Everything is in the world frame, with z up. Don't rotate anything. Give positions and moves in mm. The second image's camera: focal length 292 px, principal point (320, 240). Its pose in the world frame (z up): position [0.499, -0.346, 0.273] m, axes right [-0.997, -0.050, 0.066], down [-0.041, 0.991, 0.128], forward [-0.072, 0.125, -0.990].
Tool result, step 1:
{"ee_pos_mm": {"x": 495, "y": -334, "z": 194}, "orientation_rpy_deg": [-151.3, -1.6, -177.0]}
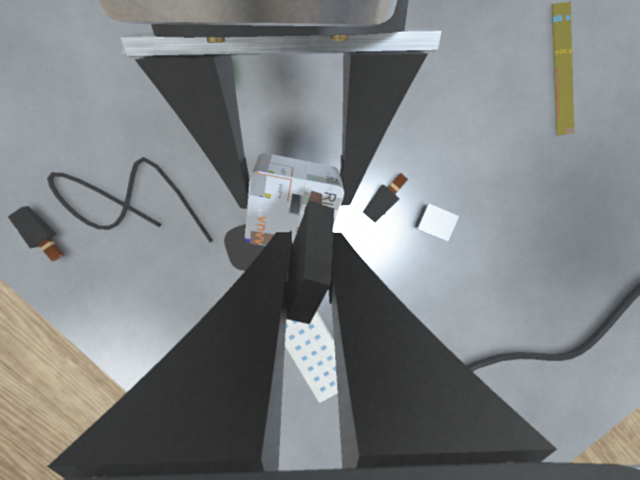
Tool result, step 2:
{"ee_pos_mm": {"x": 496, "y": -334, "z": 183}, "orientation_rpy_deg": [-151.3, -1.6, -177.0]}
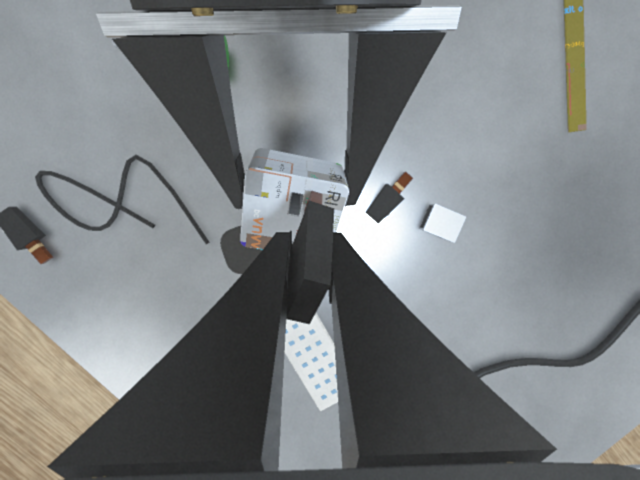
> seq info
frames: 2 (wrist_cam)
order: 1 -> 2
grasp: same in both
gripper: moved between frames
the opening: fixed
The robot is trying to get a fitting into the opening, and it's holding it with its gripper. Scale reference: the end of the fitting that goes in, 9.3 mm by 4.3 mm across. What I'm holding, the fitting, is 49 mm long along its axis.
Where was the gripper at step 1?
{"x": 495, "y": -334, "z": 194}

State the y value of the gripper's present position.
-334 mm

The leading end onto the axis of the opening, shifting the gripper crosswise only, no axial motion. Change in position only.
{"x": 6, "y": 2, "z": -1}

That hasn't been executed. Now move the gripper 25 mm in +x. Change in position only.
{"x": 25, "y": 0, "z": 0}

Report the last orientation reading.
[-151.3, -1.6, -177.0]
